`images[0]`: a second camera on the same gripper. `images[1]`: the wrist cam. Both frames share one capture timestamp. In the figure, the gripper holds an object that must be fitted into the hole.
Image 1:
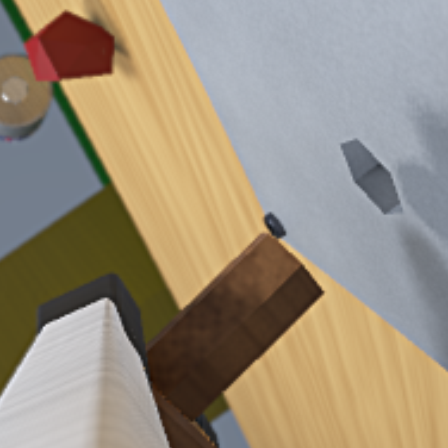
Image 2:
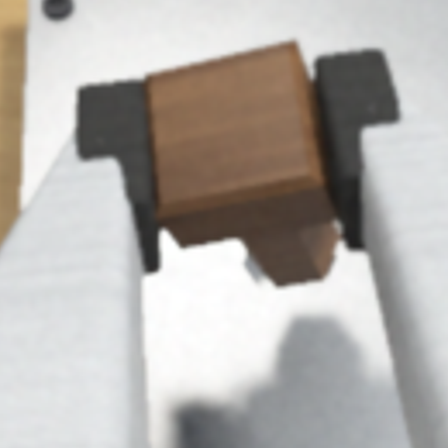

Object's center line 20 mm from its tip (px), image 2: [257, 181]
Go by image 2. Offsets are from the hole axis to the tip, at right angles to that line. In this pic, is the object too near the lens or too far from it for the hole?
Too near
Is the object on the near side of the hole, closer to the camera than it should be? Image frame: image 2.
Yes
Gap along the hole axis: 17 mm
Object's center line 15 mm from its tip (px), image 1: [210, 343]
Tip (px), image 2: [293, 246]
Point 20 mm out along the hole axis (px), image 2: [285, 199]
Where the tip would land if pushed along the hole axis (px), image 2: [296, 296]
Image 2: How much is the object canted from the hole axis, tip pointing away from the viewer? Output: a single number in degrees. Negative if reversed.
1
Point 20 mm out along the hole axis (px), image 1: [258, 259]
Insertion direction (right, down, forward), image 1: [0.82, -0.57, 0.02]
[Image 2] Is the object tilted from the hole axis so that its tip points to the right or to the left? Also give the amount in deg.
11° right
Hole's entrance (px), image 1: [371, 177]
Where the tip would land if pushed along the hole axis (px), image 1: [393, 188]
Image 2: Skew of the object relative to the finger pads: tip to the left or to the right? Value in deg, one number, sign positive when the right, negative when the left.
11
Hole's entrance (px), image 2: [288, 261]
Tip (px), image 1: [292, 262]
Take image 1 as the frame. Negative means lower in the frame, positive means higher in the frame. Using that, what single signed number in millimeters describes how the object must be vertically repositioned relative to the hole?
+3 mm
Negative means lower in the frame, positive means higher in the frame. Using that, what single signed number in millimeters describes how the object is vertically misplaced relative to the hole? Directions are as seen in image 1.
-3 mm
